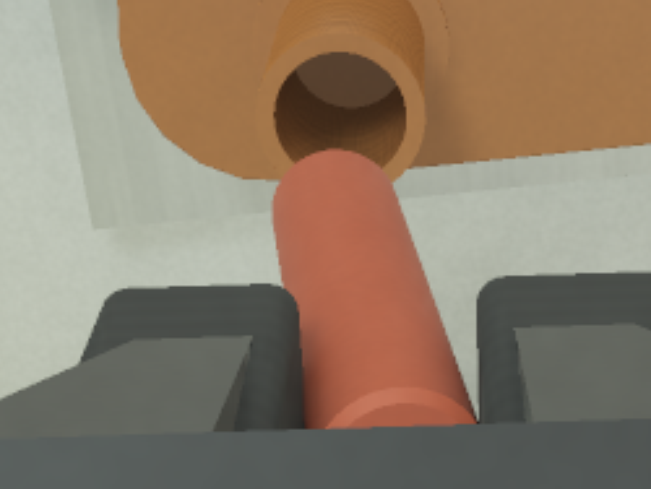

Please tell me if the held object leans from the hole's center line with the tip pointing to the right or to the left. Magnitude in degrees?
Left, 7 deg

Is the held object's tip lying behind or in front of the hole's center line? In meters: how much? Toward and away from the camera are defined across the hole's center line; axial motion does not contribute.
Behind, 0.003 m

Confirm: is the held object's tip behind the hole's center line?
Yes

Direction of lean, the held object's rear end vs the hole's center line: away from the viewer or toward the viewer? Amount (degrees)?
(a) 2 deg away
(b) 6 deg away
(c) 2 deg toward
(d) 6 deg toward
c

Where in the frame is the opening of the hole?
x=340, y=118

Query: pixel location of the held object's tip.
x=334, y=209

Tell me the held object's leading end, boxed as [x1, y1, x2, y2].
[279, 155, 388, 260]

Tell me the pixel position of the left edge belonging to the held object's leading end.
x=280, y=203

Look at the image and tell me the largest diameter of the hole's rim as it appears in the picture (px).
133 px

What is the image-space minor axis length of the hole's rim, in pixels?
129 px

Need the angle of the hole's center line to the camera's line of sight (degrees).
16 deg

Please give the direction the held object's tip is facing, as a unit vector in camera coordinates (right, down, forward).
[-0.12, -0.44, 0.89]

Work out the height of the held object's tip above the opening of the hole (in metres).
0.011 m

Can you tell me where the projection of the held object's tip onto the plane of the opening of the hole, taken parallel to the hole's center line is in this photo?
x=340, y=160

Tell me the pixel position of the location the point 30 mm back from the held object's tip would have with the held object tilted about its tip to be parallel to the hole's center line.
x=311, y=385

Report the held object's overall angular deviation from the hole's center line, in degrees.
7 deg

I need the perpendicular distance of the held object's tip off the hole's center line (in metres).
0.003 m
